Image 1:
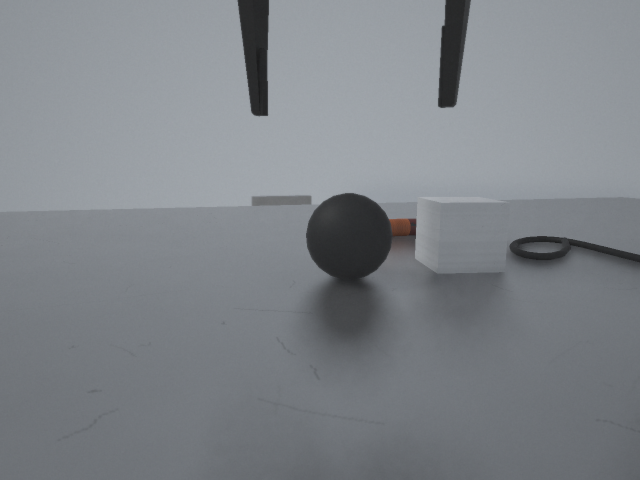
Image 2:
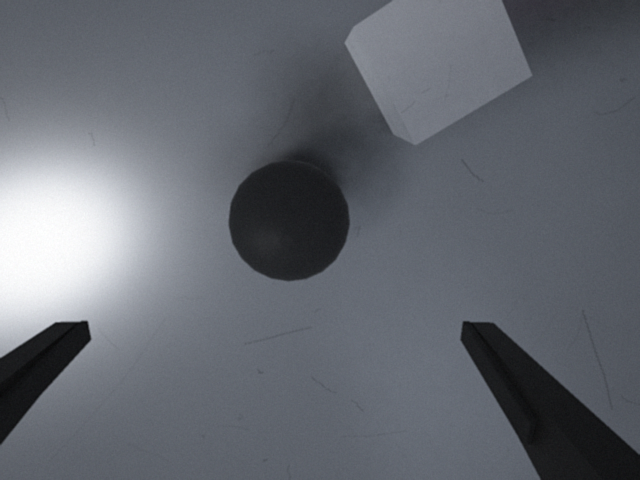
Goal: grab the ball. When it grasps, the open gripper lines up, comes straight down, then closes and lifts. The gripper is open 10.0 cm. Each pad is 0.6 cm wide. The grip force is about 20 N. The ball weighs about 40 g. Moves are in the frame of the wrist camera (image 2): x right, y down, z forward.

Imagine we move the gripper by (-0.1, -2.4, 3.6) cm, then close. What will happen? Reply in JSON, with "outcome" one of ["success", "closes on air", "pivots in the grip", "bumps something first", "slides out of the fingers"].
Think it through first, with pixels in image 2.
Open fingertips: (142, 240) and (423, 242)
Their height above the table: 5.3 cm
Way in: clear.
Between the pads: nothing. They close 0.3 cm short of it.
Answer: {"outcome": "closes on air"}
